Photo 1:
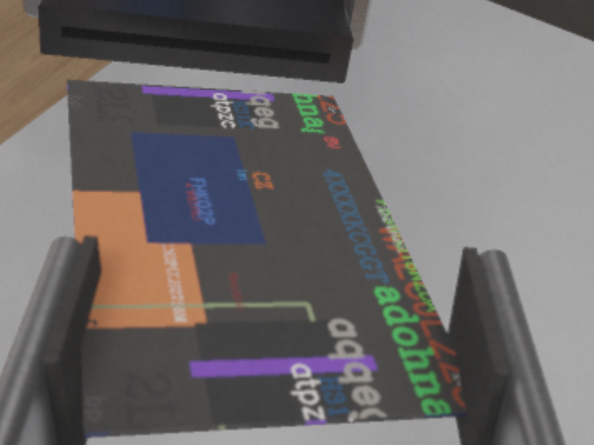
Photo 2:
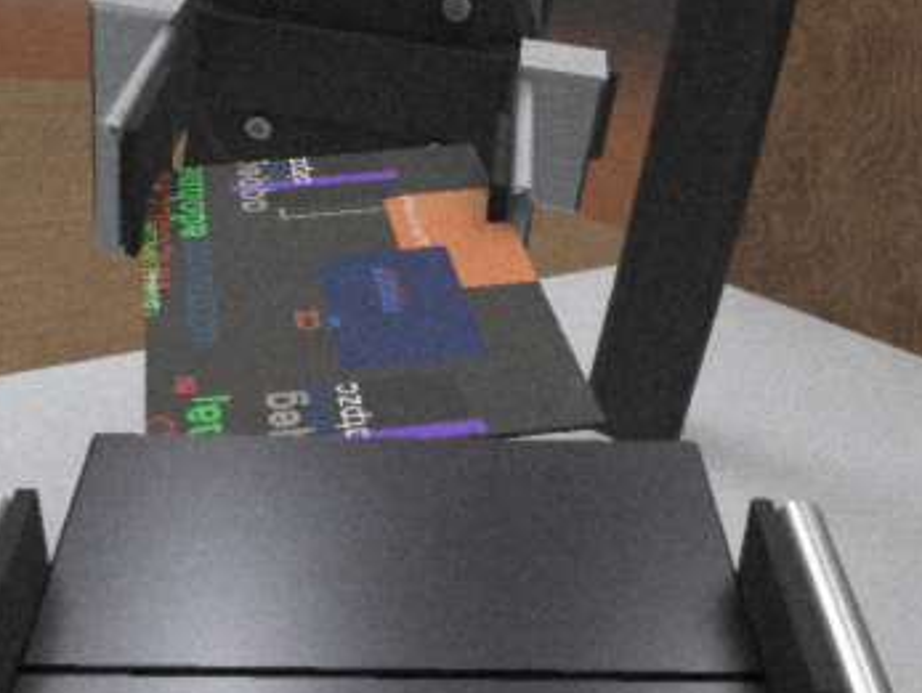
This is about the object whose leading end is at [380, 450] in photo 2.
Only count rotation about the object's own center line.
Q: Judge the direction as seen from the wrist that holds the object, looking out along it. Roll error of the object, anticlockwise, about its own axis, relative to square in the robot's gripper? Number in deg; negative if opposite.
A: -9
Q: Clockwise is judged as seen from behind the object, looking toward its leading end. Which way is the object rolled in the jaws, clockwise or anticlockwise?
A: Clockwise
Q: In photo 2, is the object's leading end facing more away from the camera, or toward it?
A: Toward
